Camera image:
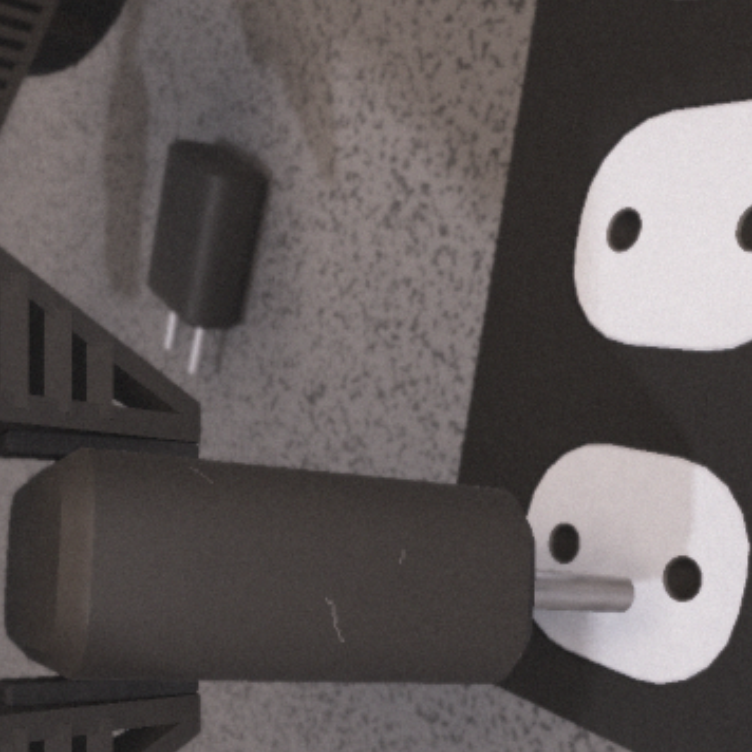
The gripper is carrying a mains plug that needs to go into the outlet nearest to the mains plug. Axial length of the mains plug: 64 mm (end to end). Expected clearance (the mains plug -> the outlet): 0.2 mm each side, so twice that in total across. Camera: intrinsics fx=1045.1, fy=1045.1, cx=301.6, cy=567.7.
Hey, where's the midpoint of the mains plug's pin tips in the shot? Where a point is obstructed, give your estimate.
(571, 592)

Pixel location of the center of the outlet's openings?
(619, 559)

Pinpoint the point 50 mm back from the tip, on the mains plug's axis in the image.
(170, 570)

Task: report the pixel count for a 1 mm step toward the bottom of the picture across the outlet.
7.9

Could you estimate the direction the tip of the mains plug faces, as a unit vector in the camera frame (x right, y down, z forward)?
[0.92, 0.05, 0.39]

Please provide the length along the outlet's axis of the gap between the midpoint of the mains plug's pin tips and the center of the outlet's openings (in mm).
9.6 mm

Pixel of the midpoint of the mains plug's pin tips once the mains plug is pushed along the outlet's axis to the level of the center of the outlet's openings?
(623, 591)

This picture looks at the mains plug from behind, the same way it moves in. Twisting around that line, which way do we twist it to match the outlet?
Clockwise.

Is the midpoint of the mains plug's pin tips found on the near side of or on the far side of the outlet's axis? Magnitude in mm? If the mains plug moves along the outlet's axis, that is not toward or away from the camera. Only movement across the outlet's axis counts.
Near side, 0.6 mm

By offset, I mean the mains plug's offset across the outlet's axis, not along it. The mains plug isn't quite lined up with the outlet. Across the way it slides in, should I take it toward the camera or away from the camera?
away

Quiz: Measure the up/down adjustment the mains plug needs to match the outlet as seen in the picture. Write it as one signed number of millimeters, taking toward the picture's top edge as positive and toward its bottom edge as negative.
+4.0 mm

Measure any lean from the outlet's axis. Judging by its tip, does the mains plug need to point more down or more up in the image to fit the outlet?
up

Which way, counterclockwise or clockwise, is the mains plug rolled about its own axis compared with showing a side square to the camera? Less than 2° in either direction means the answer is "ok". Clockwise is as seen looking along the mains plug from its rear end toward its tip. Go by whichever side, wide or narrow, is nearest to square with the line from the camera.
ok

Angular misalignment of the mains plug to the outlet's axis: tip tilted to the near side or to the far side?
Near side

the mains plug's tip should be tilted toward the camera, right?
no
